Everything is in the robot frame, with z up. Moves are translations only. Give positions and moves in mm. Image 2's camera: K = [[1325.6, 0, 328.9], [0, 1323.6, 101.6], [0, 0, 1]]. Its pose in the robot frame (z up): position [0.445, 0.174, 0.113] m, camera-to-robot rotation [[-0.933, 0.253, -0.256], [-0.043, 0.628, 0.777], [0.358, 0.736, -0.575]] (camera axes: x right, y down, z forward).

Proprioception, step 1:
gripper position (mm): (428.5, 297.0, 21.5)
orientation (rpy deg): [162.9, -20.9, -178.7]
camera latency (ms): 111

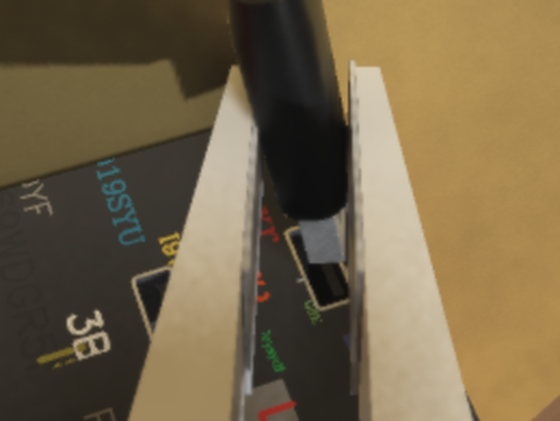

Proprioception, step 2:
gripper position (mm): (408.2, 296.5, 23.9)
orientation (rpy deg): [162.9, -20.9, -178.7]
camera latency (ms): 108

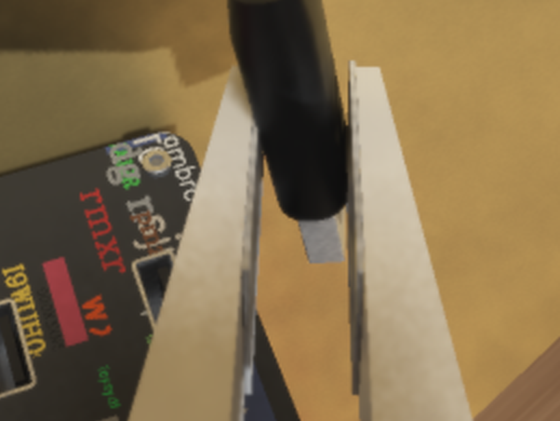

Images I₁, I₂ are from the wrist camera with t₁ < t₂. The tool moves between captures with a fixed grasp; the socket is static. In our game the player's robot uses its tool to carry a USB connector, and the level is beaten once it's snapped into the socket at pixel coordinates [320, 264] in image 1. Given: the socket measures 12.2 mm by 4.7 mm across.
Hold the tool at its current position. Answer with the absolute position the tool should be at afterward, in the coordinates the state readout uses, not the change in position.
(408.2, 296.5, 23.9)
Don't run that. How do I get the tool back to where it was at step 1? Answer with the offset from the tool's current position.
(20.3, 0.5, -2.4)
